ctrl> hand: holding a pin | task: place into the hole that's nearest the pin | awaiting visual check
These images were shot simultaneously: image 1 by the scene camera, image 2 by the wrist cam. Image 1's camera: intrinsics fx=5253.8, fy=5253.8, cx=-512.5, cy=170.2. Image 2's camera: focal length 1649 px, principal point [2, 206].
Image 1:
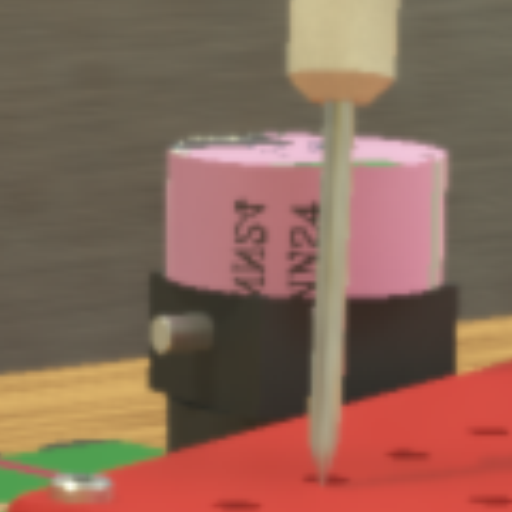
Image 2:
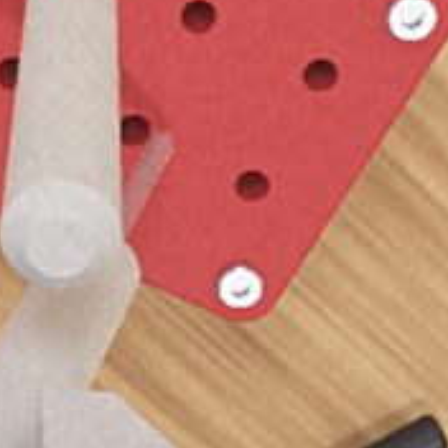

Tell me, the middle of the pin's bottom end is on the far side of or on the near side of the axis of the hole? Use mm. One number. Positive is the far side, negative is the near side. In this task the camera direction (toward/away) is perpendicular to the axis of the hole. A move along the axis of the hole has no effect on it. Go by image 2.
+0.5
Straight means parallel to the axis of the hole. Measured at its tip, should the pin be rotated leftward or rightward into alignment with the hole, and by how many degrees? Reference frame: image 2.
Leftward, 13.9°
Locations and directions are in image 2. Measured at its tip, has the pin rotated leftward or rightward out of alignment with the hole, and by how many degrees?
Rightward, 13.9°
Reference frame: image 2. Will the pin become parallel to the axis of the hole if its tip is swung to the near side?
yes
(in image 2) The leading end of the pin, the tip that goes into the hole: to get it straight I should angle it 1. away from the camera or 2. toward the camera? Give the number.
2
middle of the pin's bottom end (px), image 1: [321, 485]
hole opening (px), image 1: [324, 479]
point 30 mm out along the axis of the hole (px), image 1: [334, 123]
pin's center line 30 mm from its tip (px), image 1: [338, 127]
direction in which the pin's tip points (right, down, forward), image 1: [-0.07, 0.99, -0.12]
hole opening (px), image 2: [133, 130]
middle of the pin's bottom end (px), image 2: [168, 133]
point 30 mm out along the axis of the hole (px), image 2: [139, 256]
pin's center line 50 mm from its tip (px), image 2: [49, 351]
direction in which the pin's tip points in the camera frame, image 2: [0.29, -0.42, 0.86]
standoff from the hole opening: 0.2 mm
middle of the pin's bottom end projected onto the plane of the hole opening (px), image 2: [168, 132]
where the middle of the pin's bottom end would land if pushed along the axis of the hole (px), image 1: [321, 487]
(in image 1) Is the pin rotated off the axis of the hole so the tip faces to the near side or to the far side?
near side
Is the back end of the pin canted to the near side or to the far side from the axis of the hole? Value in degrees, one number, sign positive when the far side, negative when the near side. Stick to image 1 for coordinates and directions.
+14.0
